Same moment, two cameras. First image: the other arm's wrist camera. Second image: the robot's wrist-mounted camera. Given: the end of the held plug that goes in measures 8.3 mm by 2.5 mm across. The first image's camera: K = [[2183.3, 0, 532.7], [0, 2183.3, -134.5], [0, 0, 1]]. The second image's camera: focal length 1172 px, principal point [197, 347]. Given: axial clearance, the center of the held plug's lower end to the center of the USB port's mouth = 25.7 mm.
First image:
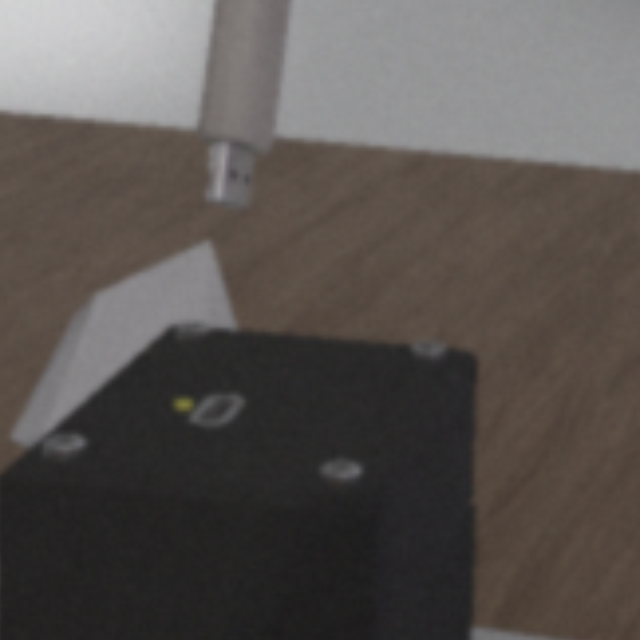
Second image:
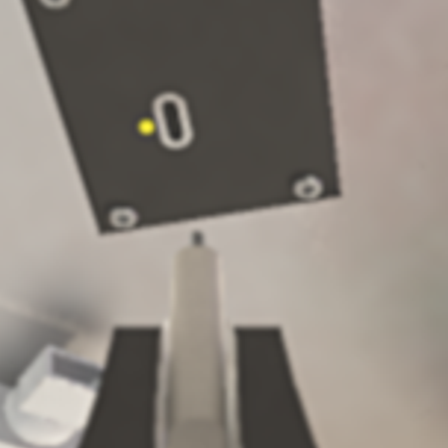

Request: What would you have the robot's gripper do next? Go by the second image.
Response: Swing the held plug's back end 19° further from the camera, pivoting on its leading end. Roll it 8° anticlockwise, as seen from its back end. Shift the held plug 2.5 mm to the left and 4.2 mm nearer to the camera. Then guide it straight in.
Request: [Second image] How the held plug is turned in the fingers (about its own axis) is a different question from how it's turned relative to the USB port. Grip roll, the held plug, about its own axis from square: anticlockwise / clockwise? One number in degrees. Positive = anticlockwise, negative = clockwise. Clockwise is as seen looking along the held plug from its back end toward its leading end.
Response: 2
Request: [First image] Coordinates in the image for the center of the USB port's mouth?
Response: [217, 409]
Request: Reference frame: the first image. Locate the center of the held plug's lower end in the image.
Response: [226, 205]
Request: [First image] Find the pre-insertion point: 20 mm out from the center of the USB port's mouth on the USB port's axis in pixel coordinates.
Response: [221, 243]
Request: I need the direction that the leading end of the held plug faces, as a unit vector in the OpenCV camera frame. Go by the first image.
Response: [-0.10, 0.97, -0.24]
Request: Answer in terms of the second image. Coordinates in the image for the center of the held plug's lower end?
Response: [197, 255]
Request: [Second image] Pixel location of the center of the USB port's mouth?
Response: [172, 121]
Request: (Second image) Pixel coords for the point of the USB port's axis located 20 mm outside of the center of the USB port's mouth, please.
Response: [177, 208]
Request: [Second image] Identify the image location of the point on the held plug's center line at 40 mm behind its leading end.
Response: [197, 409]
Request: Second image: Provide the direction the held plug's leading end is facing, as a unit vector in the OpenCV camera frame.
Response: [0.00, -0.52, 0.85]
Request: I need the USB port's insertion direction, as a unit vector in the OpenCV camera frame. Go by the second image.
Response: [-0.05, -0.77, 0.64]
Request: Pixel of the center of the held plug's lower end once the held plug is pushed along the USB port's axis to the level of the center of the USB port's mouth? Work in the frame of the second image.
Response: [189, 140]
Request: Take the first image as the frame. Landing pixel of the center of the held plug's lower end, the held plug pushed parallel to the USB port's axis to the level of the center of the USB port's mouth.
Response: [221, 423]
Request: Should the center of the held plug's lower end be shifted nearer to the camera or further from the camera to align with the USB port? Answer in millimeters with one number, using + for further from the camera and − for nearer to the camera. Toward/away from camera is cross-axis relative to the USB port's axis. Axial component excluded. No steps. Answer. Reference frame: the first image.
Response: 4.8
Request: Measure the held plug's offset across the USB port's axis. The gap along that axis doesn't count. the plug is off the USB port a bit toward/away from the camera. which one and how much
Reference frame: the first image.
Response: toward, 4.8 mm
